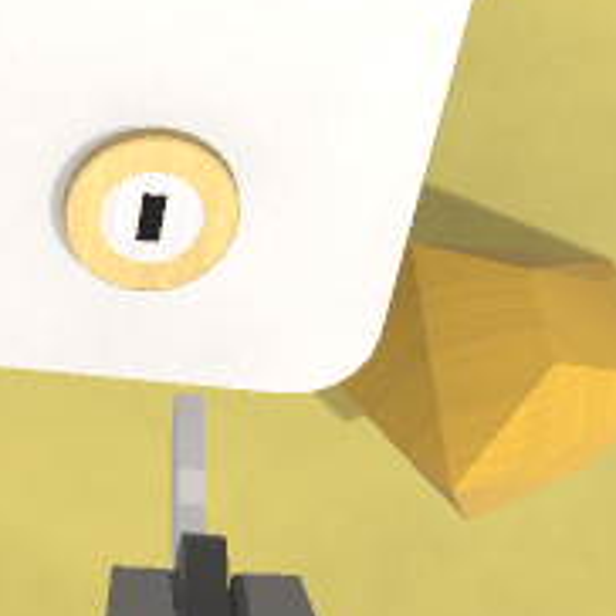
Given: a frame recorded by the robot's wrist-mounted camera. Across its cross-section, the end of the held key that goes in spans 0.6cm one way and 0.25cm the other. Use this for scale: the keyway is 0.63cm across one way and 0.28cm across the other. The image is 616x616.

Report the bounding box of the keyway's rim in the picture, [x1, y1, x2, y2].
[135, 193, 167, 242]
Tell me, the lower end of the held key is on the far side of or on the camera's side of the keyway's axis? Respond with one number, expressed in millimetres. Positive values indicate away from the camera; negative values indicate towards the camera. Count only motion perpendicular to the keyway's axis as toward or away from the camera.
1.5
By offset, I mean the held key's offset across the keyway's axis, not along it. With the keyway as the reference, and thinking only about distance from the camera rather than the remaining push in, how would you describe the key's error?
Further from the camera than the target
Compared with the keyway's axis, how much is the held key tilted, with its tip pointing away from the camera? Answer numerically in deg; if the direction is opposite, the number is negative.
1
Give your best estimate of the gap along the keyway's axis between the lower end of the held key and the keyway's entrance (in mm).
36.1
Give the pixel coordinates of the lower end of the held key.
[187, 400]
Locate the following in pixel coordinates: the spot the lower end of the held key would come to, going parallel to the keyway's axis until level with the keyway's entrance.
[168, 227]
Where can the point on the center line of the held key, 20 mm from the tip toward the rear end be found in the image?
[189, 521]
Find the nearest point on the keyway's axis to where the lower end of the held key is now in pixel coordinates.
[167, 390]
